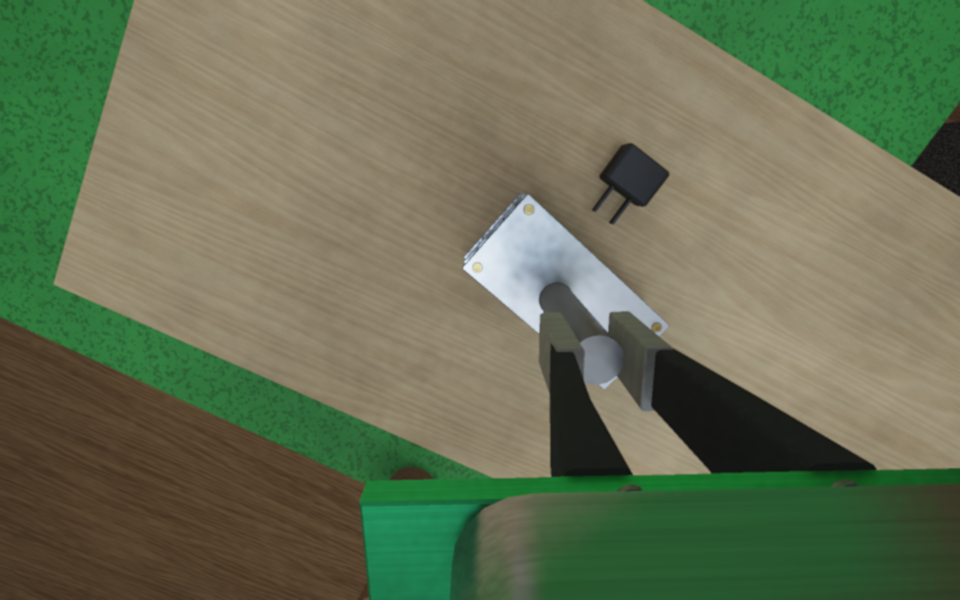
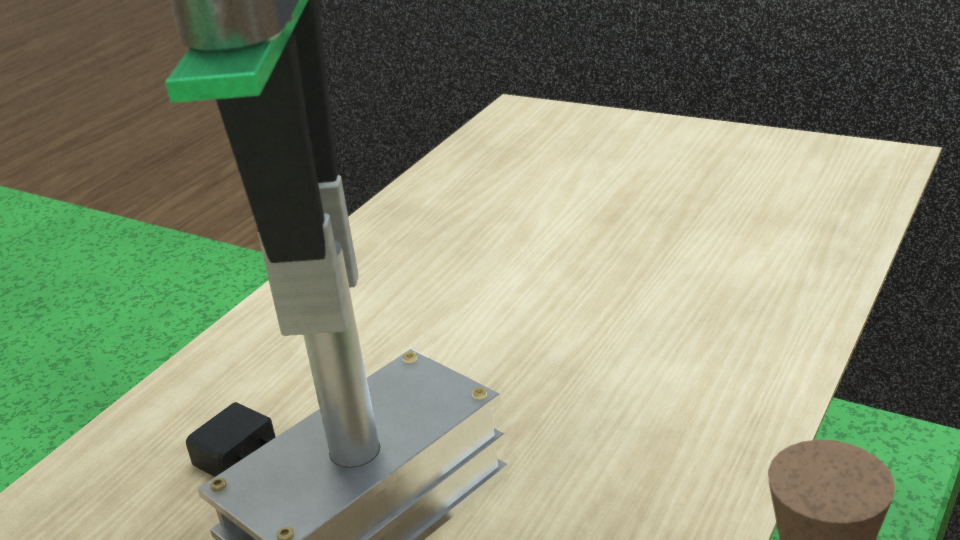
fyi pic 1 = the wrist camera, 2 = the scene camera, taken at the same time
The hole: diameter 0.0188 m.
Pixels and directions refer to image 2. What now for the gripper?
It's lined up and straight, so guide it straight in.
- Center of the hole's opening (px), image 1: (556, 299)
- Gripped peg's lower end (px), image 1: (556, 299)
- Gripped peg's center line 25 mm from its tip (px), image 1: (565, 313)
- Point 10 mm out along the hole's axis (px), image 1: (559, 304)
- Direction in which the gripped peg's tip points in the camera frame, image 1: [-0.01, -0.25, 0.97]
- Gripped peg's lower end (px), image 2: (354, 449)
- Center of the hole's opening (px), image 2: (354, 450)
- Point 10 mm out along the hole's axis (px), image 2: (350, 428)
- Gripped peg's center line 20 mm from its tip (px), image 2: (345, 406)
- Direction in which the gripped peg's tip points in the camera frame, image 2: [0.10, 0.85, 0.52]
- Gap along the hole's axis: 0.2 mm
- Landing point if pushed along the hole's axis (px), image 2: (354, 450)
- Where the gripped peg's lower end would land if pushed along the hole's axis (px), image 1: (556, 299)
